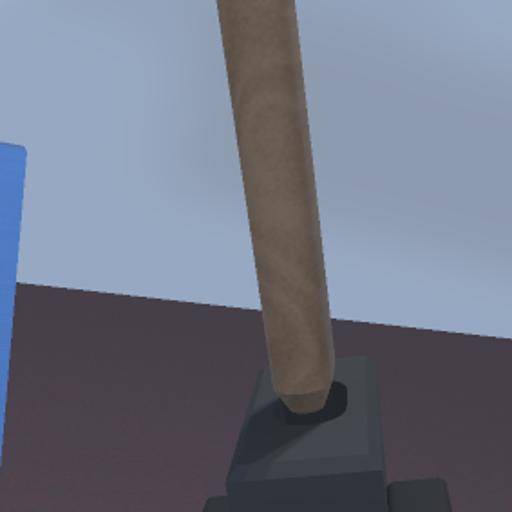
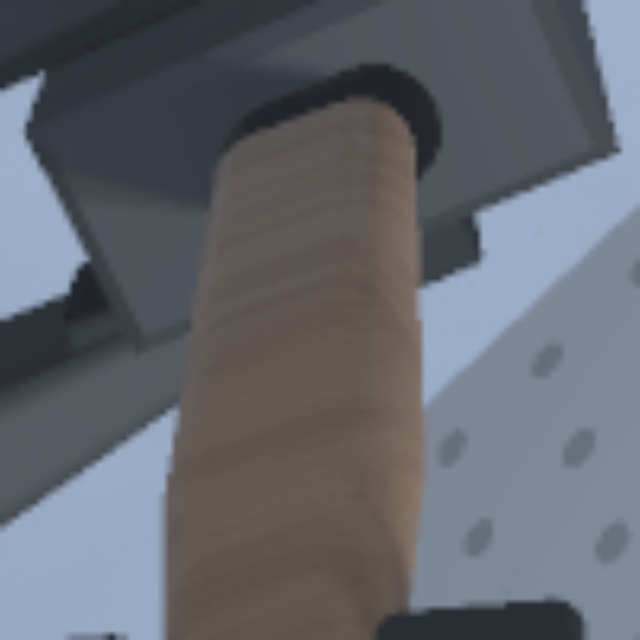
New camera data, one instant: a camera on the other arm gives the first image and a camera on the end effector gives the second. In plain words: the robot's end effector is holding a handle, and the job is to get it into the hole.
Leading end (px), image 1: [308, 400]
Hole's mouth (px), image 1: [311, 401]
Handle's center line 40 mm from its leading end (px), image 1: [269, 99]
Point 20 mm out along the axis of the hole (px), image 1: [294, 263]
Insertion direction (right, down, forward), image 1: [0.12, 0.90, 0.42]
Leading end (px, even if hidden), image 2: [315, 152]
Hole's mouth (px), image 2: [330, 149]
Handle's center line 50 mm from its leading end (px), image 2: [298, 418]
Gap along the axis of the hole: 0.5 mm
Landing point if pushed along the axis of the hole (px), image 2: [315, 150]
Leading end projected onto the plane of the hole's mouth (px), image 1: [309, 404]

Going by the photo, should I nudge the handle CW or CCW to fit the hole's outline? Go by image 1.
Nudge it 3° CCW.

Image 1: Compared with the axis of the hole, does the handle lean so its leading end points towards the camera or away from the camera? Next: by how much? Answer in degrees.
0°

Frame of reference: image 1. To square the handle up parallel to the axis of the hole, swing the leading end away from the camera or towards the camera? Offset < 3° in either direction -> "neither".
neither

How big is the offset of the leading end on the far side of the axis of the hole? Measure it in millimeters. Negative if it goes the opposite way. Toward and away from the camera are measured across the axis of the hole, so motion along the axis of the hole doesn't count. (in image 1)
-1.0
